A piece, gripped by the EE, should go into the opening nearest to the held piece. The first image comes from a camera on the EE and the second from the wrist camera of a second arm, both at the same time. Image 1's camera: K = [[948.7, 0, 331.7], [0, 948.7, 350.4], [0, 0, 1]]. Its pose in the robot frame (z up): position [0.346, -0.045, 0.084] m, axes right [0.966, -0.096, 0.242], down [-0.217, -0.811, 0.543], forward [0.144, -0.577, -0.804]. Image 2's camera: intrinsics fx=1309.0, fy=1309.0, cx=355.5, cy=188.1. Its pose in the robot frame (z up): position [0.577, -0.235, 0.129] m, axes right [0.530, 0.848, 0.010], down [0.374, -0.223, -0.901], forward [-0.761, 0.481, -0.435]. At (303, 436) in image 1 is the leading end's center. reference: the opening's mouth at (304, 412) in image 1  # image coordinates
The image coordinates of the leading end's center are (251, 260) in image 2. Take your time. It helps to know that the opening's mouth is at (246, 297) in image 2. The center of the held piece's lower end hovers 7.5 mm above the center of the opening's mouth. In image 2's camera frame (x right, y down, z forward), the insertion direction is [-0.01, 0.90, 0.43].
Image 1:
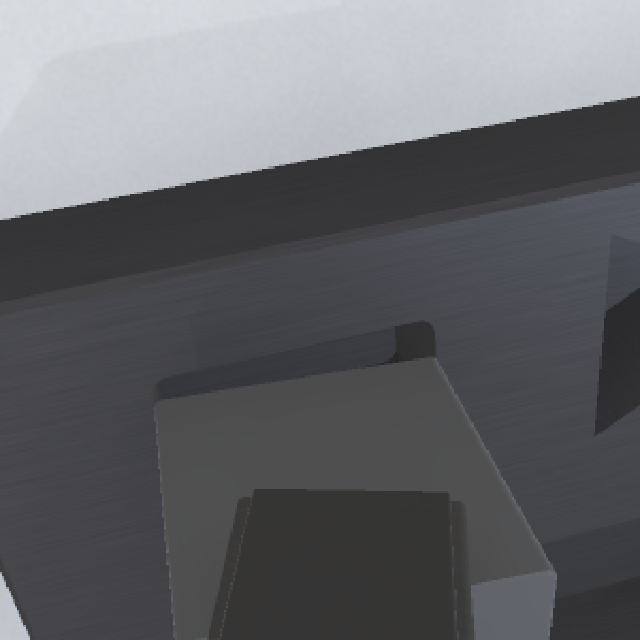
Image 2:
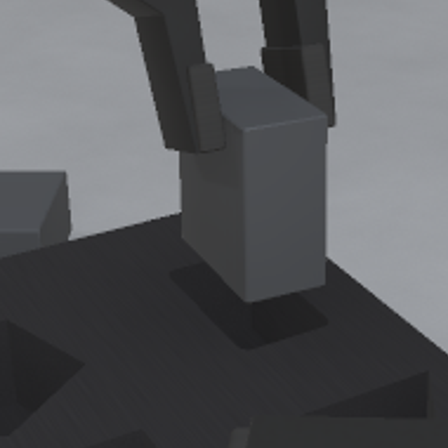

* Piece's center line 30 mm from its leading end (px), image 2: (249, 129)
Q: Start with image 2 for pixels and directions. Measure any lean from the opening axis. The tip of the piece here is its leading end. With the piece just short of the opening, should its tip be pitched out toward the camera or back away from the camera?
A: Back away from the camera
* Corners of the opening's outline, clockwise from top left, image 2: (164, 272), (248, 249), (333, 323), (243, 352)
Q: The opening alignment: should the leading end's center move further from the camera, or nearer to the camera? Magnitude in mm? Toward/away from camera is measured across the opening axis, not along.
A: Nearer, 2.5 mm
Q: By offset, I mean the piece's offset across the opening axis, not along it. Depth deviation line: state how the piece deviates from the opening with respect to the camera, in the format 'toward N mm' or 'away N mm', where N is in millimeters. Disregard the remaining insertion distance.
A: away 2.5 mm
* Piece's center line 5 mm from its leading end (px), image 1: (310, 460)
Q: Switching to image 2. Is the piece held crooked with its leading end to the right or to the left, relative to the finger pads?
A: Left
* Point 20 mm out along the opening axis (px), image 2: (243, 214)
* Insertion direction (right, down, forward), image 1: [-0.24, -0.54, 0.80]
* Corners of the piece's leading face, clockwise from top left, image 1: (152, 399), (437, 354), (435, 468), (174, 515)
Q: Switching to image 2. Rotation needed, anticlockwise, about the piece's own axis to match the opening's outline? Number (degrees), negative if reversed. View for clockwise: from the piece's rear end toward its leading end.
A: 3
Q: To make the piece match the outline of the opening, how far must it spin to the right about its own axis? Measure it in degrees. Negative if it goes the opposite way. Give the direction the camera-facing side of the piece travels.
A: 3
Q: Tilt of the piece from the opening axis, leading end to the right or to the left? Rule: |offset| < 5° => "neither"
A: neither
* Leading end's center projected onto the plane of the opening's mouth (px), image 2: (252, 291)
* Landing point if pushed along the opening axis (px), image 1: (290, 401)
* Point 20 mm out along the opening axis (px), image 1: (341, 513)
